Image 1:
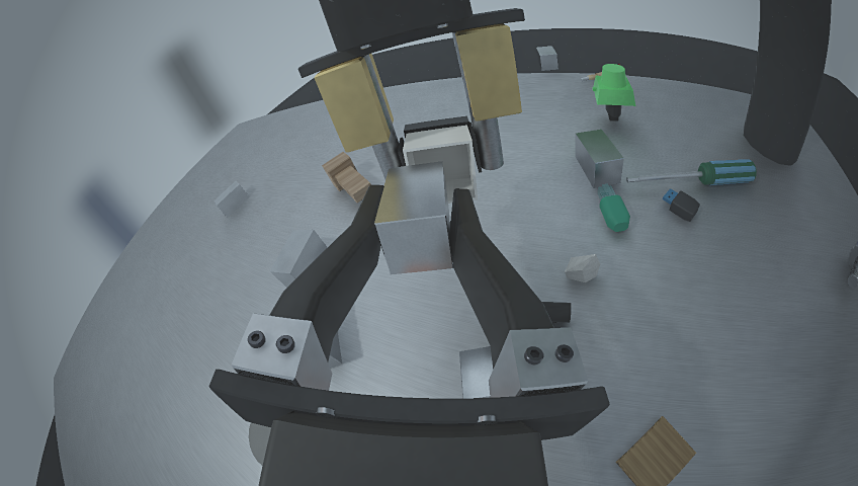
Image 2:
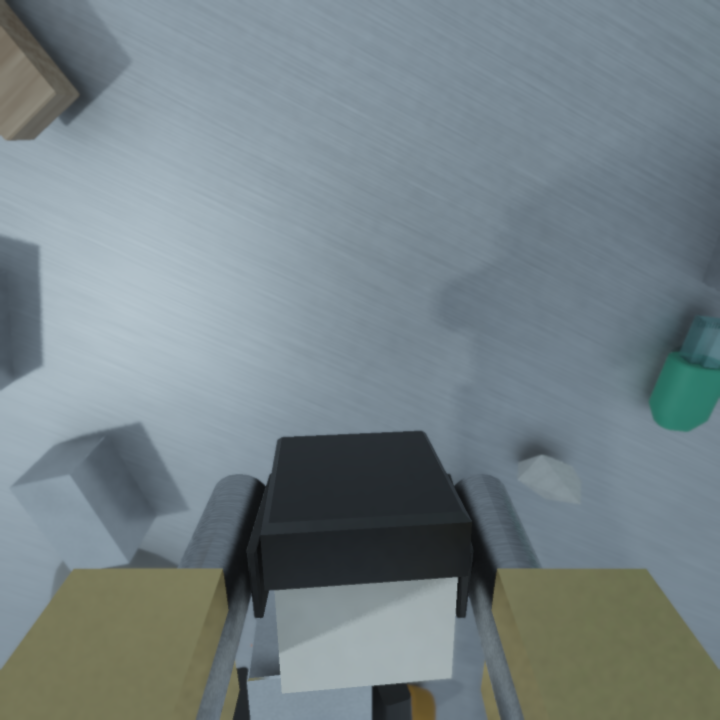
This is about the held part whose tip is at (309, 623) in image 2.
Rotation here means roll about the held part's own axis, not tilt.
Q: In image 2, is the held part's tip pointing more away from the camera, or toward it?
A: toward
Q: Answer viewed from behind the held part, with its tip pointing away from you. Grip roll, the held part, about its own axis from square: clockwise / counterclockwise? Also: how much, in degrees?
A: counterclockwise, 11.3 degrees
